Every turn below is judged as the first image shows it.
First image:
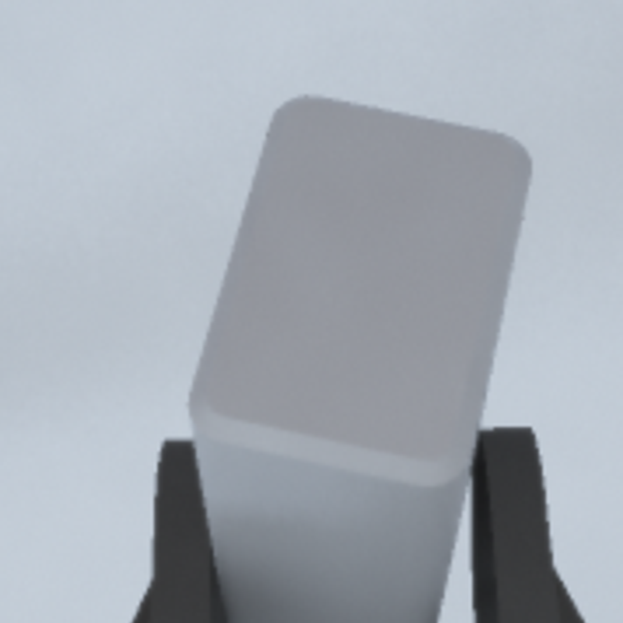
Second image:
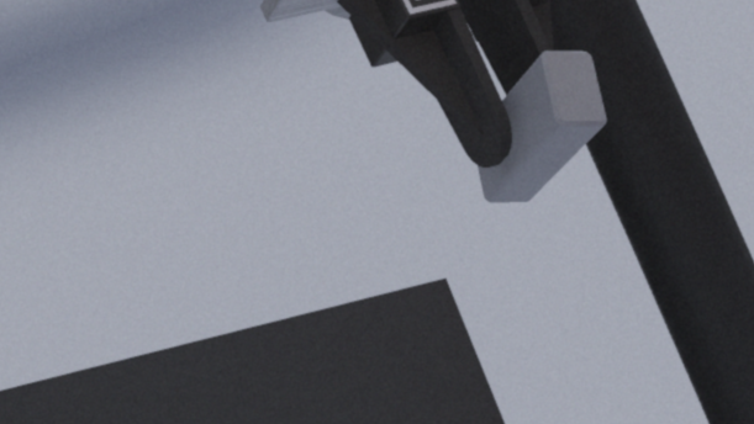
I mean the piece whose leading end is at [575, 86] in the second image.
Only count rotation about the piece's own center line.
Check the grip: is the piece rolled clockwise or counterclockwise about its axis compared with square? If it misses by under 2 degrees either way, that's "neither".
Clockwise
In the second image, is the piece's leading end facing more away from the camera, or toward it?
Toward
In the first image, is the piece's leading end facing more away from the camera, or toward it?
Toward
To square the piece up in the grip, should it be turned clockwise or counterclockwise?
Counterclockwise
